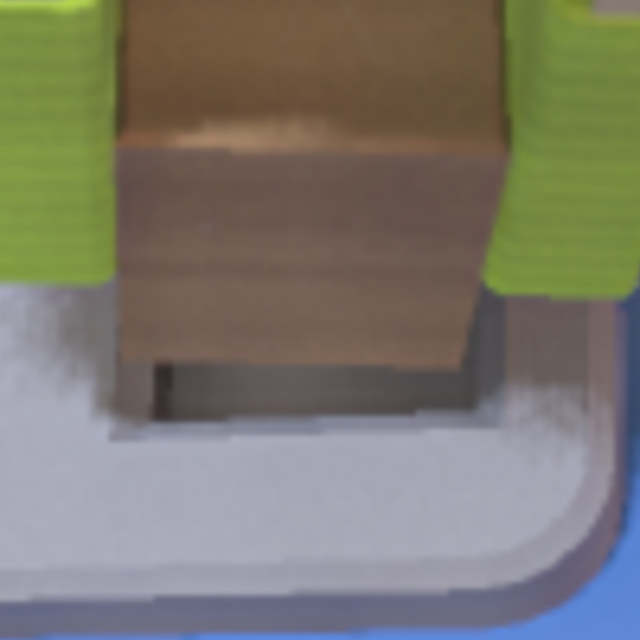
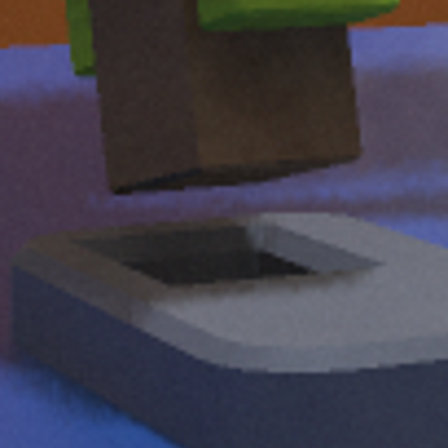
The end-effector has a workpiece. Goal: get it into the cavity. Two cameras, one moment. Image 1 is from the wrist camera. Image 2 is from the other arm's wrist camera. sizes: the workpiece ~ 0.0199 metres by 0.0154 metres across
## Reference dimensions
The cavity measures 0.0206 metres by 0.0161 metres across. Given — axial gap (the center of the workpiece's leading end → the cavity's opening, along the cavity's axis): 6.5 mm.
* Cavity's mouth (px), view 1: (311, 288)
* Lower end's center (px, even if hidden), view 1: (291, 253)
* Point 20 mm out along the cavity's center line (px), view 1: (246, 126)
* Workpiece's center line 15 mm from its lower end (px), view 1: (303, 126)
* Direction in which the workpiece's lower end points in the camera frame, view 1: [-0.06, 0.27, 0.96]
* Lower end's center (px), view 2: (232, 178)
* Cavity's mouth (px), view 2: (224, 252)
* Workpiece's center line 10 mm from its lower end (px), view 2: (220, 64)
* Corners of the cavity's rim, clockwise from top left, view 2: (97, 242), (259, 228), (358, 264), (184, 280)
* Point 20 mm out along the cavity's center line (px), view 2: (221, 23)
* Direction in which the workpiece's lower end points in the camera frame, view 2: [0.11, 0.99, -0.07]
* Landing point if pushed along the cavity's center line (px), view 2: (233, 252)
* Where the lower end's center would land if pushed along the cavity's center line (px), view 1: (310, 301)
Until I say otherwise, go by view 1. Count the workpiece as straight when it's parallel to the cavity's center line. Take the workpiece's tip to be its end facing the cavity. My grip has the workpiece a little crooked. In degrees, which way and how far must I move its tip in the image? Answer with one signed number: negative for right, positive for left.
-12.3°
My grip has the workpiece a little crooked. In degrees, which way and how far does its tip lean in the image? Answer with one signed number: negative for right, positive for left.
12.3°
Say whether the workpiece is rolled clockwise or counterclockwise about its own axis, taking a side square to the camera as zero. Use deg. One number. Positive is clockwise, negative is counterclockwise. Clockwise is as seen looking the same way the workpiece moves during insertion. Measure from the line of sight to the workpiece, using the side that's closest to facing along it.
-4.4
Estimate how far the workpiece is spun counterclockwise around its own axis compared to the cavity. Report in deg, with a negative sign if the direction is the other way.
2.5
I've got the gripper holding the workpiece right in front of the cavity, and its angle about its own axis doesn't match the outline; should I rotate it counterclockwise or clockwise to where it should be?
Rotate it 2.5° clockwise.
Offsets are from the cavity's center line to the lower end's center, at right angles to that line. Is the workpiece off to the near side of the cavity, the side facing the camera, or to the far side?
near
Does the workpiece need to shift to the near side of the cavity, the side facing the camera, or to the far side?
far
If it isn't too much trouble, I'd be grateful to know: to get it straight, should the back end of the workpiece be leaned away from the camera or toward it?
Away
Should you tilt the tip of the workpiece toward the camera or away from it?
toward
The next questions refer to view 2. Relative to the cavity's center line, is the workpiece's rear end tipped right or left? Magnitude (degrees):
5.5° left
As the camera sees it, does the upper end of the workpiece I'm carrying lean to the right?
No
